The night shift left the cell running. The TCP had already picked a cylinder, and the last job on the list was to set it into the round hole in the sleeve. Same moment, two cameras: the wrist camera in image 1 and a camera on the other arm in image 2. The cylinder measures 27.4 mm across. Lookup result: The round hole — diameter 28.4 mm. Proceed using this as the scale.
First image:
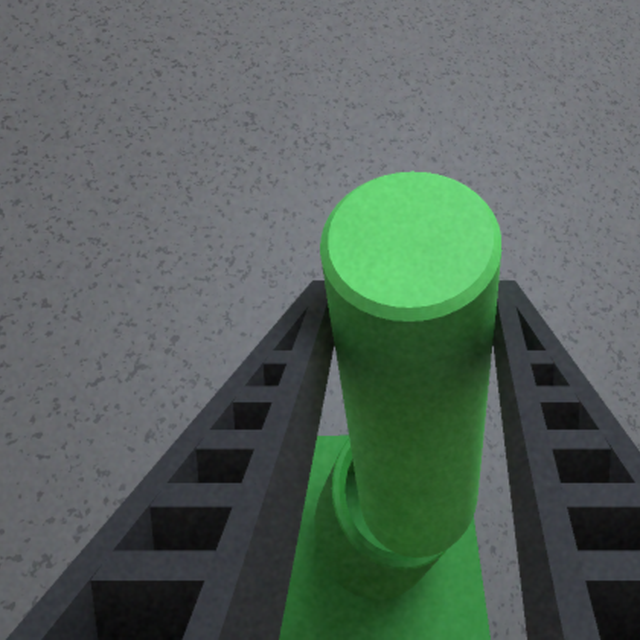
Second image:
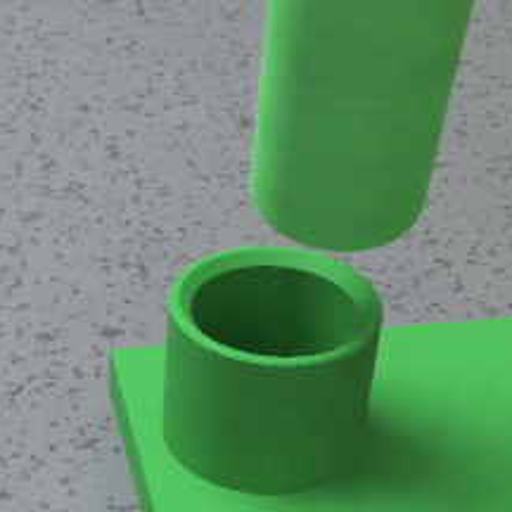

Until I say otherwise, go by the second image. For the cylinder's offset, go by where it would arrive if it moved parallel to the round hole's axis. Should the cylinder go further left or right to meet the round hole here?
left

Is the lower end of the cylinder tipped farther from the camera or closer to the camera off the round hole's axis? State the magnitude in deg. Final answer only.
farther, 16°

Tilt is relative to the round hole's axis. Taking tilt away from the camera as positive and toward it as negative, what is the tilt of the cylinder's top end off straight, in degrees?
-16°

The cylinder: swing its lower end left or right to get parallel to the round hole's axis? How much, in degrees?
right, 1°

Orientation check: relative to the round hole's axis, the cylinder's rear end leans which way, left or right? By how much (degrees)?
right, 1°
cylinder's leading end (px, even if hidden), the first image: [418, 490]
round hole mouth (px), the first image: [401, 485]
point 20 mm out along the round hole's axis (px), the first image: [421, 455]
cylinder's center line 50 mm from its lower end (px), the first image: [415, 380]
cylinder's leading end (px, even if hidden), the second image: [336, 192]
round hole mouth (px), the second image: [275, 300]
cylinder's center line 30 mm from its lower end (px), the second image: [363, 34]
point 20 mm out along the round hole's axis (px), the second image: [287, 192]
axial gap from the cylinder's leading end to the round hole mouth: 20.2 mm
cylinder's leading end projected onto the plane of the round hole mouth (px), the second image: [321, 302]
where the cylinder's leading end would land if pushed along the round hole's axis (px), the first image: [398, 519]

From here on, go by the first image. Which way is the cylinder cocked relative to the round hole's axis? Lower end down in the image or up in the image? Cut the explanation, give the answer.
down
